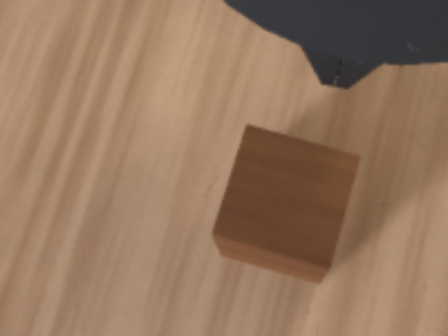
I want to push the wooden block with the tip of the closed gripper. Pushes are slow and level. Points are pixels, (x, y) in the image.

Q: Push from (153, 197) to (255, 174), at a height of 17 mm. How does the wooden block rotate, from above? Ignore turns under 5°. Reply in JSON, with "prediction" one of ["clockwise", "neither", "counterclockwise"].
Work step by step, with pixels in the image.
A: In the image, it goes mostly right.
The center of mass is at (285, 209).
The push's line passes above the center of mass.
Pushing right, above the center of mass, turns it clockwise.
Answer: {"prediction": "clockwise"}
